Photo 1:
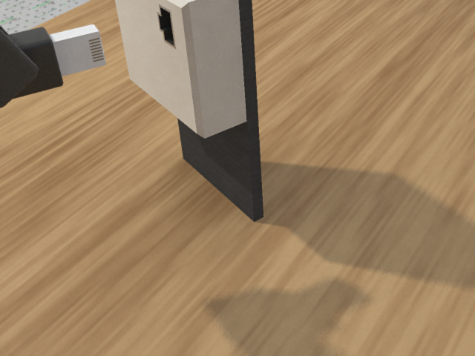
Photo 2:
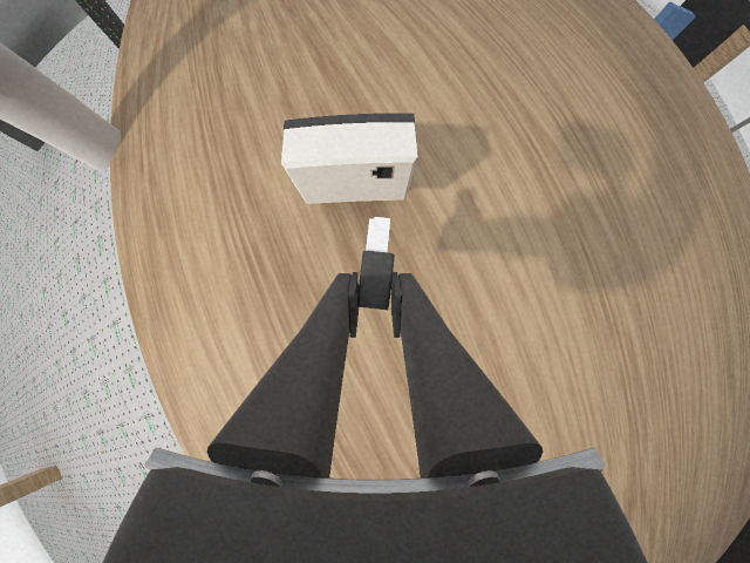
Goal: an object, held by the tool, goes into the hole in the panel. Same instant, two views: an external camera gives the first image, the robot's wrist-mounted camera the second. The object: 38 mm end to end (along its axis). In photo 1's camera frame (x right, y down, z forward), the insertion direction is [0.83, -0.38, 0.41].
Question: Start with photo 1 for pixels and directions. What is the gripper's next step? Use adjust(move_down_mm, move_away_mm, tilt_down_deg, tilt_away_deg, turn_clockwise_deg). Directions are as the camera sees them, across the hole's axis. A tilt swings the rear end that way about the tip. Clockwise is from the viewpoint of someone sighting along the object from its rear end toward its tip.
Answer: adjust(0.9, -1.8, 3, -7, 0)
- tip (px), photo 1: (100, 44)
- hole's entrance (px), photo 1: (167, 26)
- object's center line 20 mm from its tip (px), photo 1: (38, 60)
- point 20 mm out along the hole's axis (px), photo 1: (112, 43)
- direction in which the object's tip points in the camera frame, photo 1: [0.90, -0.31, 0.31]
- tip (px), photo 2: (382, 221)
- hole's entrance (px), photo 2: (384, 172)
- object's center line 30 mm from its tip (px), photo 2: (374, 290)
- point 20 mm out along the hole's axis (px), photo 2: (386, 213)
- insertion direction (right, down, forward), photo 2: [-0.03, -0.99, 0.10]
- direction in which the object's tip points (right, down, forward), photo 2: [0.11, -0.99, 0.09]
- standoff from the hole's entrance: 23.5 mm
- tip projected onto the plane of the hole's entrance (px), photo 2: (380, 172)
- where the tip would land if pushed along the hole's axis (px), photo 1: (164, 24)
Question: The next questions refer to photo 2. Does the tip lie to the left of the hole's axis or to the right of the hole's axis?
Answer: left
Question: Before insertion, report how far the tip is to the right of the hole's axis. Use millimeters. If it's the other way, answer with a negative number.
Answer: -2.0
